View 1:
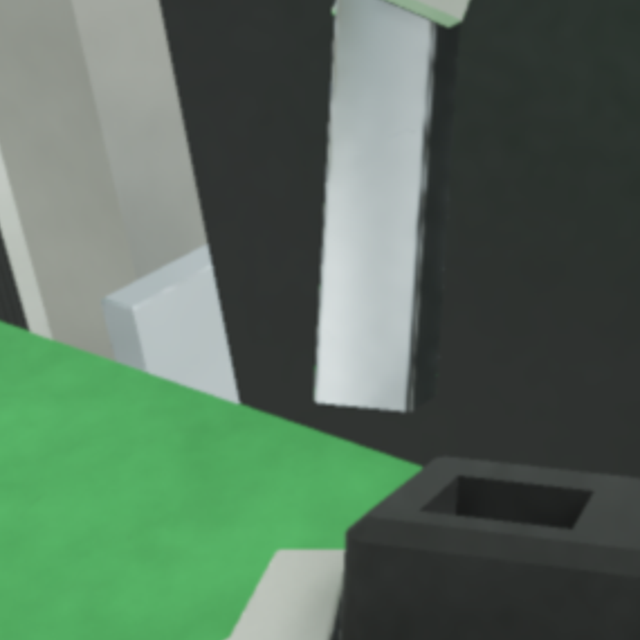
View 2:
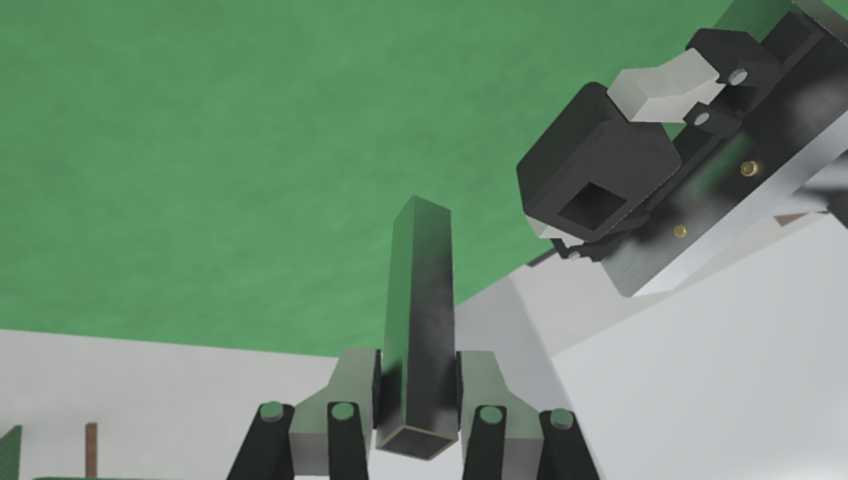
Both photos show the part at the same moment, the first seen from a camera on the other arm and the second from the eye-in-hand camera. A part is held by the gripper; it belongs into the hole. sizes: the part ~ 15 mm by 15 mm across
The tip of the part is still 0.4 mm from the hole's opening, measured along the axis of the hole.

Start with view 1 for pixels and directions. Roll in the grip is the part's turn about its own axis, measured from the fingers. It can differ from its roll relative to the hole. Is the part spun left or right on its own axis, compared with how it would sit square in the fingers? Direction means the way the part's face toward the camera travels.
Left

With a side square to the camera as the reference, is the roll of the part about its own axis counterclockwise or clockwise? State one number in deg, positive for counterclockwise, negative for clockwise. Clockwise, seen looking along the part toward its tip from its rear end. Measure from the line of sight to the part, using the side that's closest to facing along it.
-17

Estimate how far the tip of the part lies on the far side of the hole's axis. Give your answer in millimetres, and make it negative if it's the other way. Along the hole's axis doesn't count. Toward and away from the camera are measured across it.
53.0

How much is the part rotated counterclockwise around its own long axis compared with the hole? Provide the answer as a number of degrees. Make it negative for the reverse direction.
1

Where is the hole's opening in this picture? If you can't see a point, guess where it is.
[511, 500]

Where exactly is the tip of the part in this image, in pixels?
[377, 398]

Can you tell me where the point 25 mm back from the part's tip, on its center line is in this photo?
[386, 233]

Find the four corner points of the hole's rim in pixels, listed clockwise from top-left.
[418, 510], [458, 475], [594, 490], [572, 529]

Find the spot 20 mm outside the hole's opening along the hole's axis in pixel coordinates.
[524, 317]

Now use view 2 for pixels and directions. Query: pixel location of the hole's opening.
[591, 207]

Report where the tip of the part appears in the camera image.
[422, 217]

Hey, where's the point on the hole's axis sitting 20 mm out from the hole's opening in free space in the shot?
[605, 251]

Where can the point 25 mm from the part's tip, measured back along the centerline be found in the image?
[420, 273]

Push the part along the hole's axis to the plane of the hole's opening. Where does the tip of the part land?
[422, 216]

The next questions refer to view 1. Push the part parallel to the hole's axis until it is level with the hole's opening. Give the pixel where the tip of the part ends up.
[376, 400]
